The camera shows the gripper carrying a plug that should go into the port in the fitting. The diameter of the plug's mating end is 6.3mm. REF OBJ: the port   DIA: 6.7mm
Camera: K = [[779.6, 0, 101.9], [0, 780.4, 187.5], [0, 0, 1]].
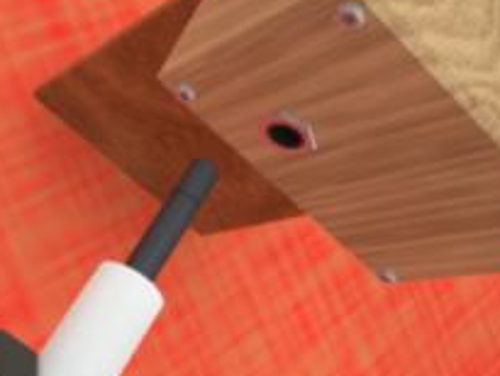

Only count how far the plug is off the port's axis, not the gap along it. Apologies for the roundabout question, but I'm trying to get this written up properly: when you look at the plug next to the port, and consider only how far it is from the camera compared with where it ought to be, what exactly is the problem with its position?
It's too close to the camera
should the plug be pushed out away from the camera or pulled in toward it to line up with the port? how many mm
pushed out away from the camera, 6 mm
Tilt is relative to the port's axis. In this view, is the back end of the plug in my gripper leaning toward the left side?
Yes
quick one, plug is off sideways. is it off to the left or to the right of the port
to the left
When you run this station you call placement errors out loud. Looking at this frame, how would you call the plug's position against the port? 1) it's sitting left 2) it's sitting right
1
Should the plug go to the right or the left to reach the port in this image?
The right
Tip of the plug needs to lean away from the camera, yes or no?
No
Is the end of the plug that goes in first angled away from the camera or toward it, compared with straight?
away
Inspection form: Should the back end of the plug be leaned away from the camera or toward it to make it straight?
The back end should be leaned 3° away from the camera.
